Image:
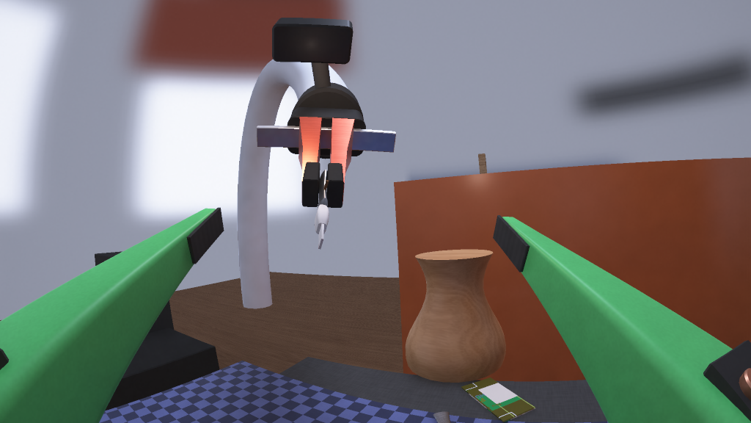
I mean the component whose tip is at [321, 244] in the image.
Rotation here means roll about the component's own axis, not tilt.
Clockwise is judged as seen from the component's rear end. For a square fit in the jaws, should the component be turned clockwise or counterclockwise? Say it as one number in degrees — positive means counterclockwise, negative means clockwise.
-12
